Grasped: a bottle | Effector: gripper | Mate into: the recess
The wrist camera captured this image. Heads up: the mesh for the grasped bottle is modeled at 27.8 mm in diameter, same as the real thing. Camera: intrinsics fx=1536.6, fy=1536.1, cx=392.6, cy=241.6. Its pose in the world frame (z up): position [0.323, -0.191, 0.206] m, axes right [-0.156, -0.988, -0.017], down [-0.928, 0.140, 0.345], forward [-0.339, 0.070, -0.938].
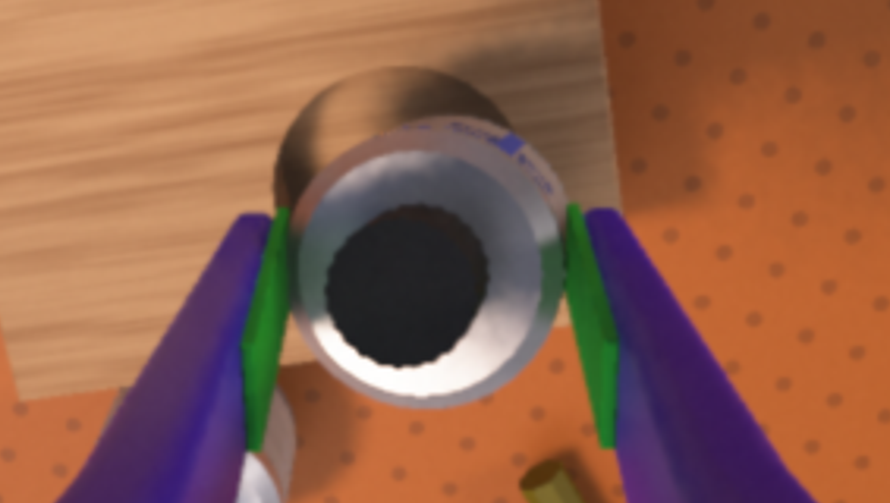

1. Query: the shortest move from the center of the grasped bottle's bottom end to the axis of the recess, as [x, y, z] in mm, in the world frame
[4.8, 5.4, 0.0]

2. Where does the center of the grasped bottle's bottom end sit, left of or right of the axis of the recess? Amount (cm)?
right, 0.60 cm

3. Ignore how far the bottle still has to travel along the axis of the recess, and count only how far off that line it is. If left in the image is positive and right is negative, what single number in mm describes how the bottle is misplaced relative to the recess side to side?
-6.0 mm

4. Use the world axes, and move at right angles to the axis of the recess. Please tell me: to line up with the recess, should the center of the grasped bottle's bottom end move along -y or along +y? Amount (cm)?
+y, 0.54 cm
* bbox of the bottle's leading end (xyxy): [351, 132, 556, 337]
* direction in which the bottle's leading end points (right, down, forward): [0.16, -0.13, 0.98]

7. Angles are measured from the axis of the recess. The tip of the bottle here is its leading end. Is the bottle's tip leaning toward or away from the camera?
It's leaning away from the camera.

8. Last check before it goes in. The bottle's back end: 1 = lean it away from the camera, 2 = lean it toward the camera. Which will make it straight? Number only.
1
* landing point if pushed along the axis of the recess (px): [452, 222]

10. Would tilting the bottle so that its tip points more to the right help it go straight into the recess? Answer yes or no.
no

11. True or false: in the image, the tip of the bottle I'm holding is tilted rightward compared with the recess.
True

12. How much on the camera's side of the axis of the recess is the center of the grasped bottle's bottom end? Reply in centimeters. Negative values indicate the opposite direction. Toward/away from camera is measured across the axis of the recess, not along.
-0.40
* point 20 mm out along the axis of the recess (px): [398, 251]
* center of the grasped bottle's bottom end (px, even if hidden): [453, 235]
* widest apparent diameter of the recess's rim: 257 px
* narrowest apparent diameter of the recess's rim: 242 px

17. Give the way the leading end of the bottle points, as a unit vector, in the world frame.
[-0.23, -0.10, -0.97]
